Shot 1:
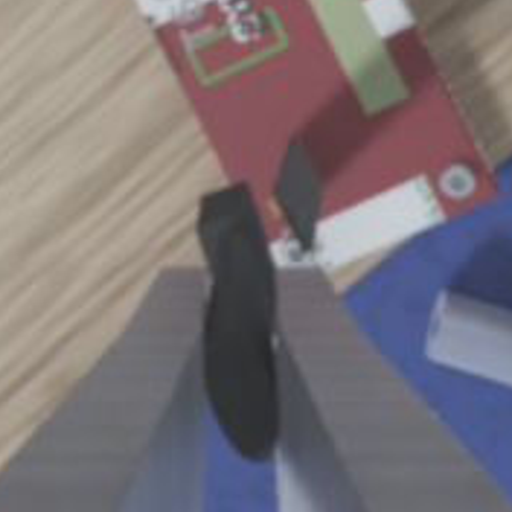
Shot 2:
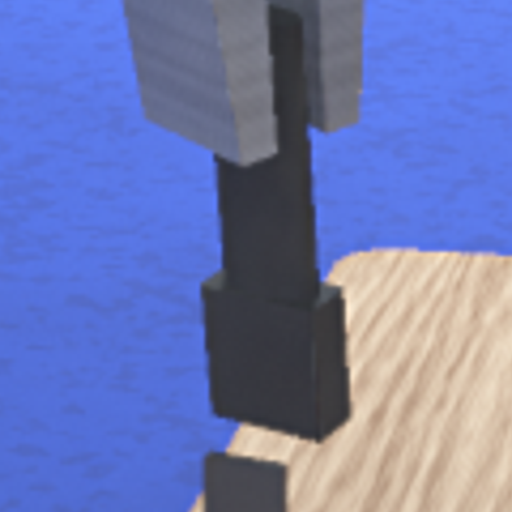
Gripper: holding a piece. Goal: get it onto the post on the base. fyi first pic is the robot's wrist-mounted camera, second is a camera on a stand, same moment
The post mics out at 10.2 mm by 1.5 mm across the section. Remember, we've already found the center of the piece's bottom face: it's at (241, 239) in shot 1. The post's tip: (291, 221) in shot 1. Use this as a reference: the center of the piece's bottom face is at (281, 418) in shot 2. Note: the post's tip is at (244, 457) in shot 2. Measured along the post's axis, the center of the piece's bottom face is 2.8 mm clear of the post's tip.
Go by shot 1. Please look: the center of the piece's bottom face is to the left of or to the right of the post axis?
left

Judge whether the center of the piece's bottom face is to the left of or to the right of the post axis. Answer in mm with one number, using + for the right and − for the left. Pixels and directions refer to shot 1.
-6.0

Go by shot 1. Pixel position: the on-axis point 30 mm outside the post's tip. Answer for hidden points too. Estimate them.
(269, 309)

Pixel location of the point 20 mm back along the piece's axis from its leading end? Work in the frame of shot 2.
(270, 264)

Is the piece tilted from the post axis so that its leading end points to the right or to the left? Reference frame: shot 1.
left

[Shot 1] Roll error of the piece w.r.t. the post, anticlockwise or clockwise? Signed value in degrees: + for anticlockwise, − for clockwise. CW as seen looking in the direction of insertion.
-8.0

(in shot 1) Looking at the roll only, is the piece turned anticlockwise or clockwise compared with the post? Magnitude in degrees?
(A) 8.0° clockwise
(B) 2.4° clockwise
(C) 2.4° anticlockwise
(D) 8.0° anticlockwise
A

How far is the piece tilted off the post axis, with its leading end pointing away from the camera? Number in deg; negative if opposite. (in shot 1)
6.3

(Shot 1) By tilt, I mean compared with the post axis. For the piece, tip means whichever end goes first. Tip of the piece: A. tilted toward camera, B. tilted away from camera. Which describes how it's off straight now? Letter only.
B

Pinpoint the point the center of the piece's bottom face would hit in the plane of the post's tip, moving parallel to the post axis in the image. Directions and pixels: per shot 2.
(281, 440)

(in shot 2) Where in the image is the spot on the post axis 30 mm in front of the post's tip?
(243, 210)

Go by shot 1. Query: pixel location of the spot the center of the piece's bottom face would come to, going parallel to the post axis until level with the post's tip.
(244, 233)

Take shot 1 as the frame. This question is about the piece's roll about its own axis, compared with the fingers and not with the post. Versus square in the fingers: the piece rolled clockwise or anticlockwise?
anticlockwise

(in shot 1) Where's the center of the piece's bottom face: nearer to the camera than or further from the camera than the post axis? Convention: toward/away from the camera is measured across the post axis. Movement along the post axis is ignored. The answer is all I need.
further

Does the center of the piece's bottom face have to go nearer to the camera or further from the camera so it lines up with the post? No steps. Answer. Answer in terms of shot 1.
nearer

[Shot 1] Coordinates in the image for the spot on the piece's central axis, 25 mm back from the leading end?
(241, 300)

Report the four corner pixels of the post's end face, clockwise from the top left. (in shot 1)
(270, 191), (280, 187), (313, 251), (303, 255)
